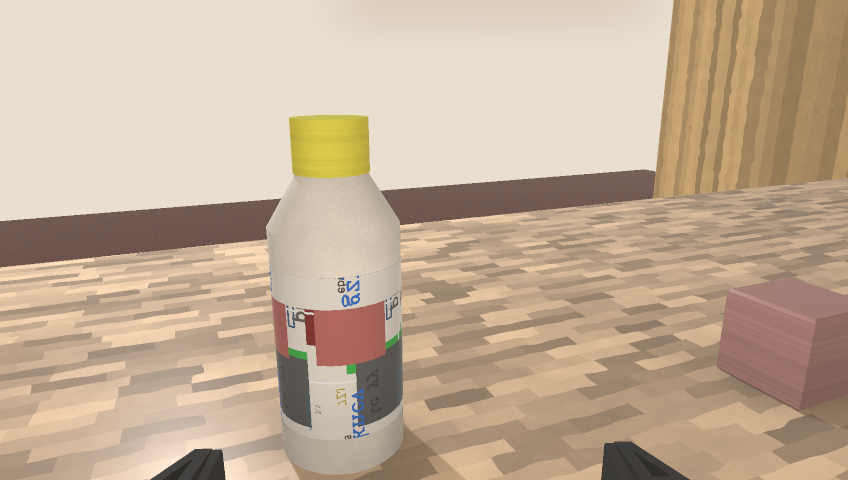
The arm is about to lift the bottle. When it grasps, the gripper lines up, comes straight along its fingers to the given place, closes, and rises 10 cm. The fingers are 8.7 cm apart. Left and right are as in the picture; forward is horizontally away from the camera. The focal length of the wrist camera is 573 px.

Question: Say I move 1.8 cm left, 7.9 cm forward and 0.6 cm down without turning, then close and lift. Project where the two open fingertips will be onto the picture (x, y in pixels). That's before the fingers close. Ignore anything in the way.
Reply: (250, 344) and (487, 340)

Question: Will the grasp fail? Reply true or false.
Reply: true
